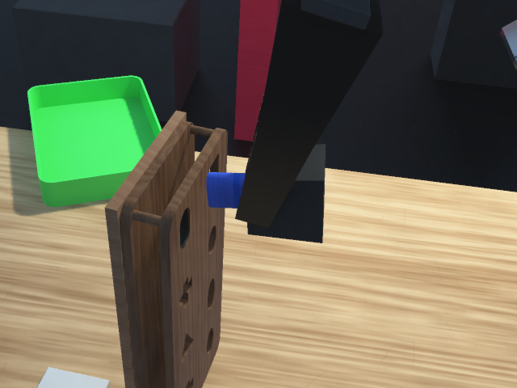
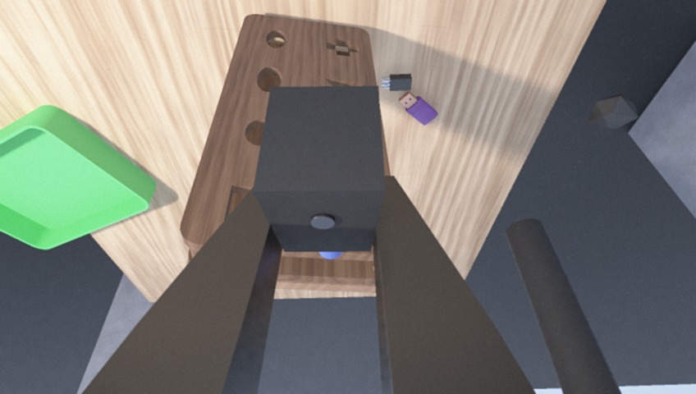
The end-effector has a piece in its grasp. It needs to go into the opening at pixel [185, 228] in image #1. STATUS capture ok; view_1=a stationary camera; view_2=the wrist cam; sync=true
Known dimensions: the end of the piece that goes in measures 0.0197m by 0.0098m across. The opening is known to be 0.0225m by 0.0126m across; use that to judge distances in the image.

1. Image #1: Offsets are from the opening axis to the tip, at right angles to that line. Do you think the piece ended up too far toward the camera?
Yes
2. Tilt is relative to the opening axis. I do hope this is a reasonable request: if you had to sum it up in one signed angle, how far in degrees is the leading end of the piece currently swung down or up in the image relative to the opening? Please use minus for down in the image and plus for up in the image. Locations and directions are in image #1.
-11°
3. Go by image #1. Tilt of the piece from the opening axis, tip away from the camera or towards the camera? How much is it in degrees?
towards, 3°
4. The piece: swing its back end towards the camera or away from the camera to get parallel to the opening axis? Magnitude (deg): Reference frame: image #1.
towards, 3°
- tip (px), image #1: (208, 190)
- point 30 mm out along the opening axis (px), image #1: (240, 241)
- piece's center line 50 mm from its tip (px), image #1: (308, 192)
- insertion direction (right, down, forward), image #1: [-0.96, -0.22, 0.18]
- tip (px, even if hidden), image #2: (331, 237)
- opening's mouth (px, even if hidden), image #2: (352, 213)
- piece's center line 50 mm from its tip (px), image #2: (323, 152)
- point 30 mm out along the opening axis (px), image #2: (364, 165)
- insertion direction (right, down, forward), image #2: [-0.15, 0.65, 0.75]
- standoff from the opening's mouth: 9.0 mm
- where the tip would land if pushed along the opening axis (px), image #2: (328, 249)
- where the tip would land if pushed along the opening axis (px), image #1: (192, 186)
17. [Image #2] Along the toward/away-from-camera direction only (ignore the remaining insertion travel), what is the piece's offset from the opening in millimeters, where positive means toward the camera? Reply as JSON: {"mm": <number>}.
{"mm": 21.6}
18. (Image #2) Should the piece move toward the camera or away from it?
away
